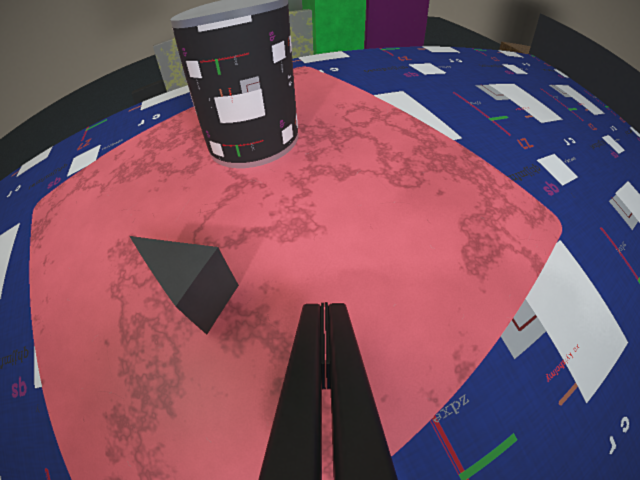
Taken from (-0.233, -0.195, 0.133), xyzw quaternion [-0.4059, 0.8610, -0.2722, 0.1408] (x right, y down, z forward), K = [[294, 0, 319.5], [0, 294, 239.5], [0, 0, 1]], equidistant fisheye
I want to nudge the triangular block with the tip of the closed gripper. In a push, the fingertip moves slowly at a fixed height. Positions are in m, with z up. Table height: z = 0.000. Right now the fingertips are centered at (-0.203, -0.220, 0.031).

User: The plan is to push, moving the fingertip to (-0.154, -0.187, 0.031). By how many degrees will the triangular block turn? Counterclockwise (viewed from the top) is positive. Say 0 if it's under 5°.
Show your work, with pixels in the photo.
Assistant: The push goes from (324, 314) to (193, 272).
In the photo, it goes mostly left.
The center of mass is at (185, 280). Projected to the push's height, it's at (174, 266).
The push's line passes through the center of mass.
Pushing left, through the center of mass, slides it with almost no turn.
Answer: 0
